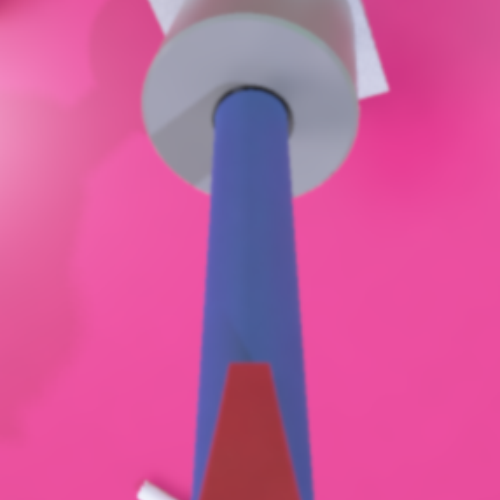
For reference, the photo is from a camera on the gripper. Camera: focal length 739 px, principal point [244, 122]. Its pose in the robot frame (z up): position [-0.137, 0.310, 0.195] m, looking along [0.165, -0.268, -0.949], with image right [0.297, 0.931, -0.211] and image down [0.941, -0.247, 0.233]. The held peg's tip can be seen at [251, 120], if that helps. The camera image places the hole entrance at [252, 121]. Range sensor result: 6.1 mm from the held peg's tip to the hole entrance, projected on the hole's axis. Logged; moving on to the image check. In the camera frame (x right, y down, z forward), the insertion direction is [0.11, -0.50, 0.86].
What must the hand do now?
Swing the held peg's rear end 6.9° left and 4.3° to the near side, pivoting on its tip. Shift the held peg 3.8 mm to the far side. Then push it straight in.
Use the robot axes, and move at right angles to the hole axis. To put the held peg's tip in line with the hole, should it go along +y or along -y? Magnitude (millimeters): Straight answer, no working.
-y, 1.6 mm
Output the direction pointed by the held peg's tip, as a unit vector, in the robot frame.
[-0.41, -0.07, -0.91]
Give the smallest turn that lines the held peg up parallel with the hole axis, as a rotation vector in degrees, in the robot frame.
[4, -7, -1]
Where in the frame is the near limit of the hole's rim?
[260, 85]
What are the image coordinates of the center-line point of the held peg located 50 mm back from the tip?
[251, 322]
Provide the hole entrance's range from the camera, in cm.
15.4 cm
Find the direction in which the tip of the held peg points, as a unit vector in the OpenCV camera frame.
[0.00, -0.58, 0.81]
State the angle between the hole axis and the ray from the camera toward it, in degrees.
30.5°
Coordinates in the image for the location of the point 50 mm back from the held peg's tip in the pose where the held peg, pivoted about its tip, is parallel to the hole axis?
[214, 297]
